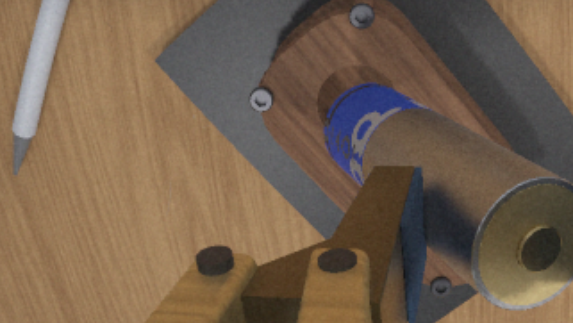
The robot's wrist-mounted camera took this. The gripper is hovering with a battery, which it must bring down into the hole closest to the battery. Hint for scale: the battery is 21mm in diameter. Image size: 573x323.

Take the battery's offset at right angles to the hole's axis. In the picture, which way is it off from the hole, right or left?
right

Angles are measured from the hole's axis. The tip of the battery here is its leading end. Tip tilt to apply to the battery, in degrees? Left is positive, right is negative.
-20°

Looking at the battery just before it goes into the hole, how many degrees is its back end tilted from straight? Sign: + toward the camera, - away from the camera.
+7°

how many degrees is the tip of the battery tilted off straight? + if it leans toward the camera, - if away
-7°

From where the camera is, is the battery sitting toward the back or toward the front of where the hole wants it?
front

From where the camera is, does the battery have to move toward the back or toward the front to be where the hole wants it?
back
